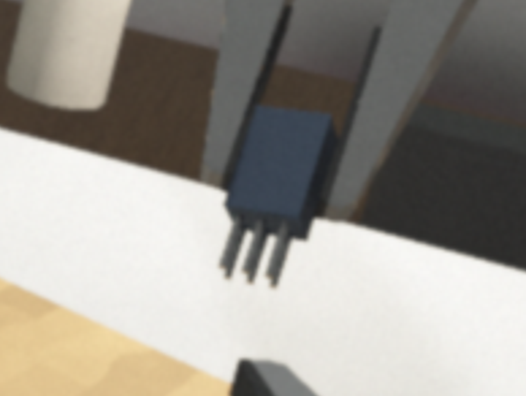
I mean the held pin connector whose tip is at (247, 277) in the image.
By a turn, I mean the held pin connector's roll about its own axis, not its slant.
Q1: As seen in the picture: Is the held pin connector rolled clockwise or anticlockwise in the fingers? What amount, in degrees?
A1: anticlockwise, 17°

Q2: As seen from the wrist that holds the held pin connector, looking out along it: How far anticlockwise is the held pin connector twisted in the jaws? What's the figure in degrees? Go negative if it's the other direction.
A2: -17

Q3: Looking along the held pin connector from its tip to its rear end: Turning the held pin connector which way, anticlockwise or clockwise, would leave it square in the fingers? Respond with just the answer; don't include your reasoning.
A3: clockwise
